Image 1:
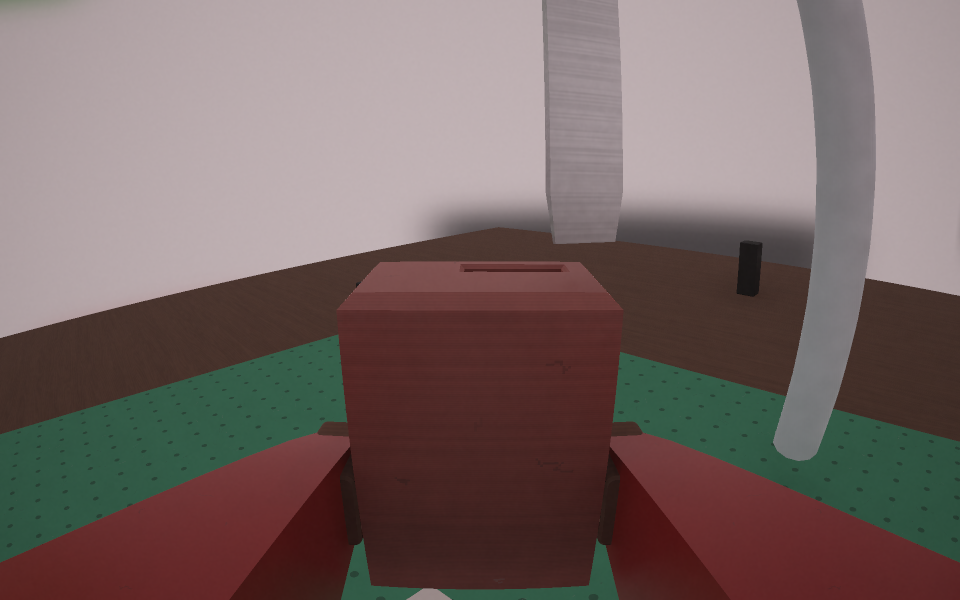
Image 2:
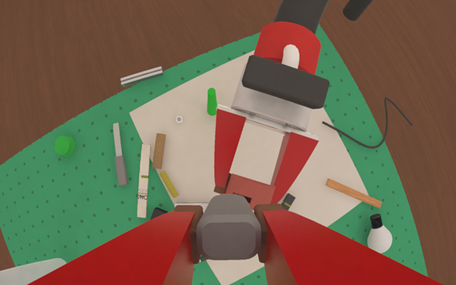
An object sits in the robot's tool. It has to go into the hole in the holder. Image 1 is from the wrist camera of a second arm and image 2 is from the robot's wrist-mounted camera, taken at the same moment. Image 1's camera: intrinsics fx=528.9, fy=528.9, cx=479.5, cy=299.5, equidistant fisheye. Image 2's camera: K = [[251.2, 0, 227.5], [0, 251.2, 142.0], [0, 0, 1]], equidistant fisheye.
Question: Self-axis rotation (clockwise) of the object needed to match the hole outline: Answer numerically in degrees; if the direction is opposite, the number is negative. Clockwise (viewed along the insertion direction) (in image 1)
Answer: +18.3
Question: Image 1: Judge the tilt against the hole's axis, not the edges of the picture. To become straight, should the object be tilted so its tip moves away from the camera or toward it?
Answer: It should be tilted so its tip moves away from the camera.
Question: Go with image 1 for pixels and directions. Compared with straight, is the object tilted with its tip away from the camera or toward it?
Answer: It's tilted with its tip toward the camera.
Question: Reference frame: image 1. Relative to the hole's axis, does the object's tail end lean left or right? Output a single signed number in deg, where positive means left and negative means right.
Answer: +1.2
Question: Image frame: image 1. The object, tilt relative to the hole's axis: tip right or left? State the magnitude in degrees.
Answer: right, 1.2 deg
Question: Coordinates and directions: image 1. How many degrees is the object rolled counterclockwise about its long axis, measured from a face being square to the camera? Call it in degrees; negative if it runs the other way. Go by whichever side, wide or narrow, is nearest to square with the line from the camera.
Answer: +29.6
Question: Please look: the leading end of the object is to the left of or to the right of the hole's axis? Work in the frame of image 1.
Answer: right
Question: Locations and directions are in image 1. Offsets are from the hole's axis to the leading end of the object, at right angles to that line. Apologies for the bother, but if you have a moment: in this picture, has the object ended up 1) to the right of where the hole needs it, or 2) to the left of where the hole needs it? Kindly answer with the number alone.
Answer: 1
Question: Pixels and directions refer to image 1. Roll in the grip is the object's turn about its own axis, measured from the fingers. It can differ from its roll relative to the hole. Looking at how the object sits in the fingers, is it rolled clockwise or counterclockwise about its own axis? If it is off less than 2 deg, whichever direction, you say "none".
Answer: none
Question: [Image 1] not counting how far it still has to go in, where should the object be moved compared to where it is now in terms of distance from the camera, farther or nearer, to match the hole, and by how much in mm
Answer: nearer, 2 mm
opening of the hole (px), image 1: (513, 267)
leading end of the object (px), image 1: (584, 242)
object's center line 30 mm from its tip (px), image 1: (583, 58)
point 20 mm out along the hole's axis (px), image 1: (515, 142)
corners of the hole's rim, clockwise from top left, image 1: (464, 264), (561, 265), (565, 271), (463, 270)
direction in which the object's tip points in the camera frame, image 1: [0.01, 0.98, 0.21]
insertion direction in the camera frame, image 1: [0.00, 0.96, 0.27]
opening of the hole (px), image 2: (241, 198)
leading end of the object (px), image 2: (228, 194)
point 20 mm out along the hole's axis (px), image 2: (243, 199)
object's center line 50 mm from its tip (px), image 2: (228, 203)
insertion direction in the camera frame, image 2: [0.00, 0.16, 0.99]
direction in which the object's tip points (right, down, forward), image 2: [0.00, 0.10, 1.00]
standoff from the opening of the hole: 4 mm
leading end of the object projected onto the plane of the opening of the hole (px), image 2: (228, 194)
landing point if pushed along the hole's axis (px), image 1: (583, 268)
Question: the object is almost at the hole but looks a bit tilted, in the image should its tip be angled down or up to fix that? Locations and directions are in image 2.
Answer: its tip should be angled down.
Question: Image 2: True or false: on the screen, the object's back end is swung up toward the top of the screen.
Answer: False
